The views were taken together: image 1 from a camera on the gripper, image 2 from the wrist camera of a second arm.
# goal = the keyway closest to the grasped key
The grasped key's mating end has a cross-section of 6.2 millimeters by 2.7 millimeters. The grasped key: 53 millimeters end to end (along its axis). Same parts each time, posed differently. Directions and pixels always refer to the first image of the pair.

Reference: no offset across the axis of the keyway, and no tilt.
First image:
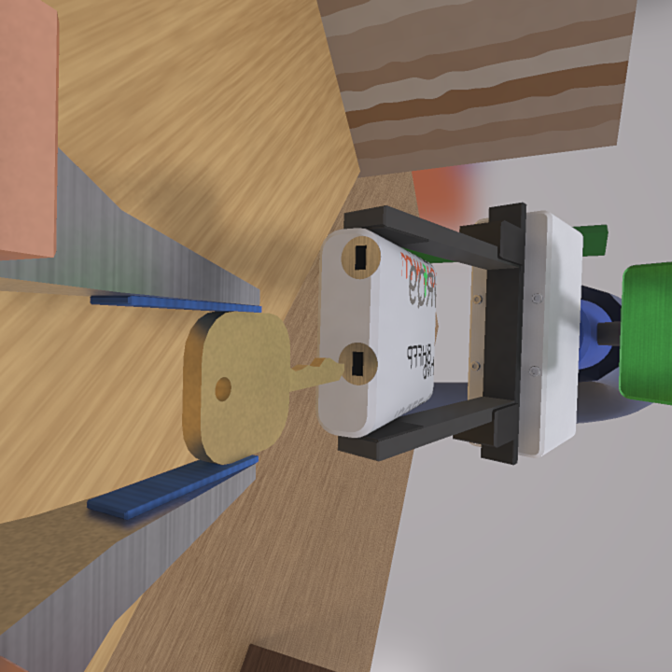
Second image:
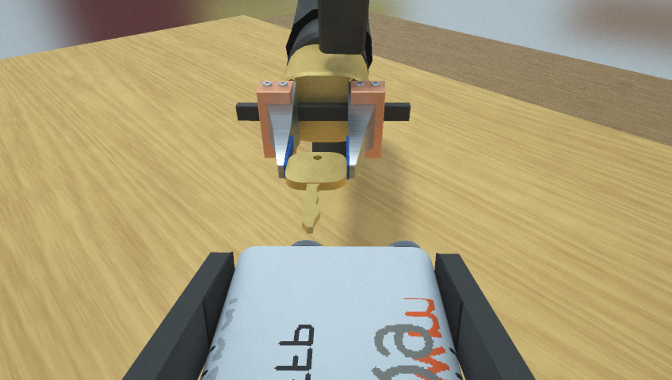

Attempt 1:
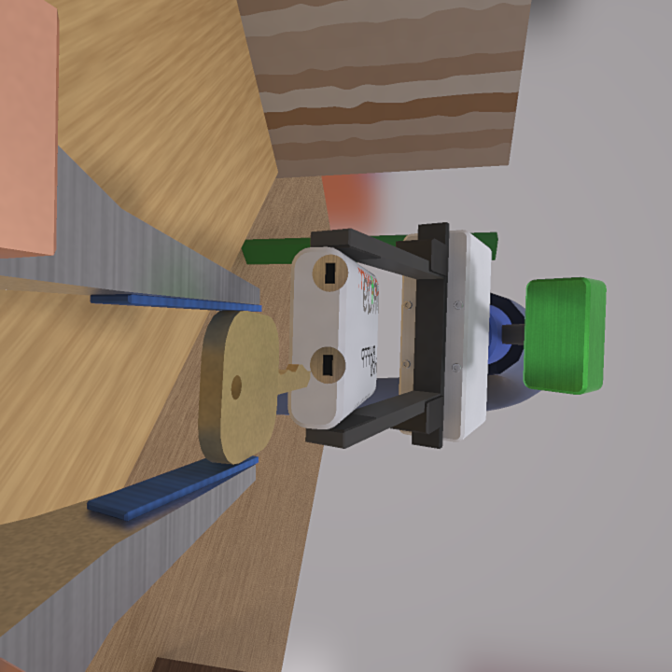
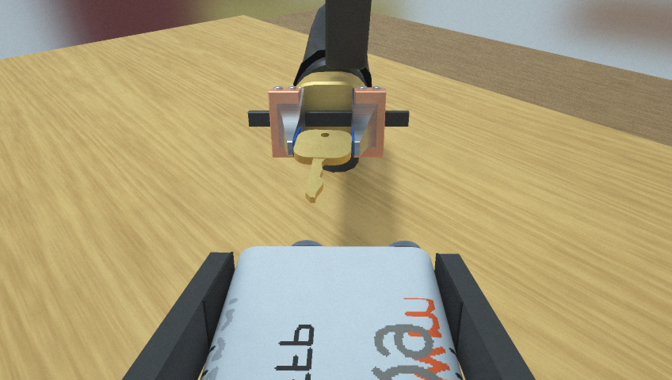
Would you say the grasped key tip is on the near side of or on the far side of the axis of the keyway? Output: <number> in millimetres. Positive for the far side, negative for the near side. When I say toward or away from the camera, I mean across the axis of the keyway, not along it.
-1
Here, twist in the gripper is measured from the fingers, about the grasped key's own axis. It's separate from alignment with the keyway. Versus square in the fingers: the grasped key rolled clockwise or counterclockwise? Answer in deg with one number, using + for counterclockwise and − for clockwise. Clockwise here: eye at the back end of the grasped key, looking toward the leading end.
0
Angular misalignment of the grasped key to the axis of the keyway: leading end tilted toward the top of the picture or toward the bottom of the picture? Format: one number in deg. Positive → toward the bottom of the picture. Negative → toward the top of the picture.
+2
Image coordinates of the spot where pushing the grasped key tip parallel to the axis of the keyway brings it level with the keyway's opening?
[332, 365]
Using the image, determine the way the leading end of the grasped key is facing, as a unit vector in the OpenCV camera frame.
[0.20, 0.05, 0.98]
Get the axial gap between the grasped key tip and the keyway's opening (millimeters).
28 mm
